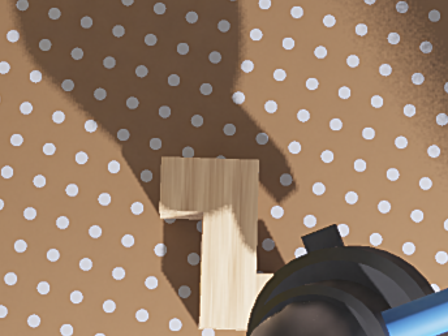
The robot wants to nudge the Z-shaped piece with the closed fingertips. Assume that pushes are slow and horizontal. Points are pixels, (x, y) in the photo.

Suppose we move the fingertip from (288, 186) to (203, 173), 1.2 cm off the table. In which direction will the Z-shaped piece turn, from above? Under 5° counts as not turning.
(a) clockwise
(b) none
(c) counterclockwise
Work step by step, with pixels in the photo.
In the photo, it goes mostly left.
The center of mass is at (228, 245).
The push's line passes above the center of mass.
Pushing left, above the center of mass, turns it counterclockwise.
Answer: c
